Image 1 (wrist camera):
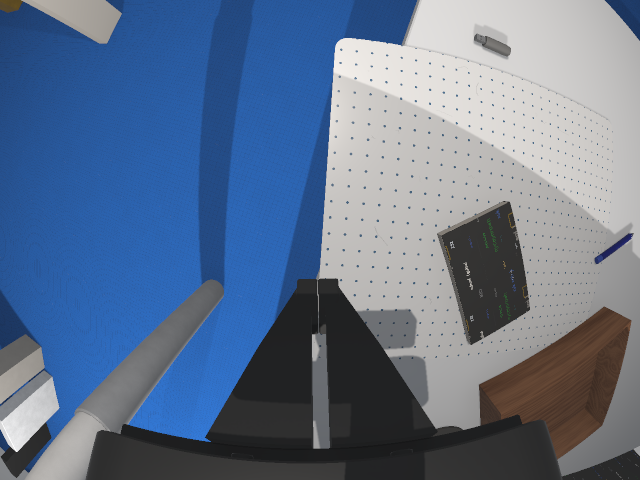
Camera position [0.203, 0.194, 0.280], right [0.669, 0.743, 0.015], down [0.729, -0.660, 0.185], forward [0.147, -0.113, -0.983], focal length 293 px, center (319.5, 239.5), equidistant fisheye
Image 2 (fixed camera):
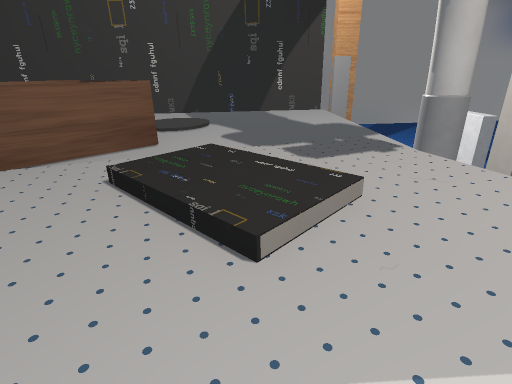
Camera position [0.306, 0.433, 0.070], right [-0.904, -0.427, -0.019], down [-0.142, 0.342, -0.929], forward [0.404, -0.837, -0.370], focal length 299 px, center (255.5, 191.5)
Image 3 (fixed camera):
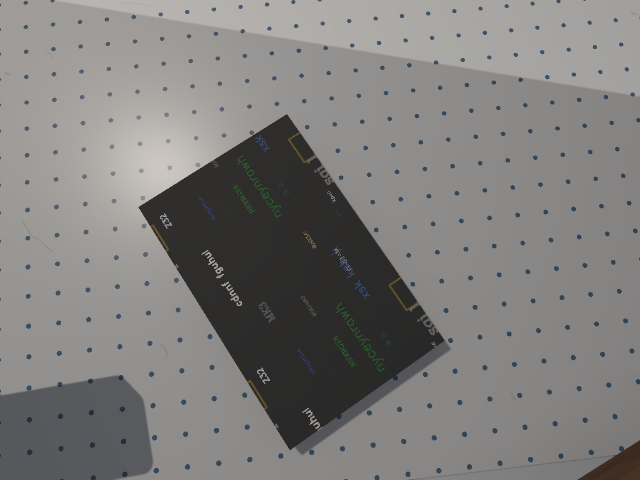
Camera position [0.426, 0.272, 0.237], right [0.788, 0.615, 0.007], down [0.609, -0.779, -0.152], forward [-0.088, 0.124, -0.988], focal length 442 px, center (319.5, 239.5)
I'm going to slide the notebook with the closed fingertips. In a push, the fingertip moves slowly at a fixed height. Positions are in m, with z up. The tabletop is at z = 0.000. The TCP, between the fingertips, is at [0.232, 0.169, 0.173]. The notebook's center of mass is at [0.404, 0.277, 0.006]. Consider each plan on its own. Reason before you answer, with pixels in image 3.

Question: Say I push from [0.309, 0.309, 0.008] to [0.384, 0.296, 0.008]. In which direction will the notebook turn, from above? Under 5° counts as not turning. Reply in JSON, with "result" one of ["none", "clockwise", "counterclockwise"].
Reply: Center of mass: [289, 273]
Path: [190, 120] to [281, 220]
Looking along the push, its line passes 0.015 m left of the center of mass.
Pushing on the left turns it clockwise.
Answer: {"result": "clockwise"}

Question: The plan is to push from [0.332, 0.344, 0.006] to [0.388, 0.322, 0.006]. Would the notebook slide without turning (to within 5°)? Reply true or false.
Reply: Center of mass: [289, 273]
Path: [263, 98] to [318, 189]
Looking along the push, its line passes 0.036 m left of the center of mass.
Pushing on the left turns it clockwise.
Answer: false

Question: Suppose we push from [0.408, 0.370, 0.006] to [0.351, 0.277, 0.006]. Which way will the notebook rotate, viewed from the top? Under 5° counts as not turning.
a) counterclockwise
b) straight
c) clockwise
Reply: Center of mass: [289, 273]
Path: [401, 144] to [210, 212]
Looking along the push, its line passes 0.045 m right of the center of mass.
Pushing on the right turns it counterclockwise.
Answer: a

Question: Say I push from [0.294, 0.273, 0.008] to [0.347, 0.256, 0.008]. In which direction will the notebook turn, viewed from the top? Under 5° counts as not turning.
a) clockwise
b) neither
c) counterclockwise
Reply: Center of mass: [289, 273]
Path: [125, 154] to [178, 239]
Looking along the push, its line passes 0.038 m right of the center of mass.
Pushing on the right turns it counterclockwise.
Answer: c
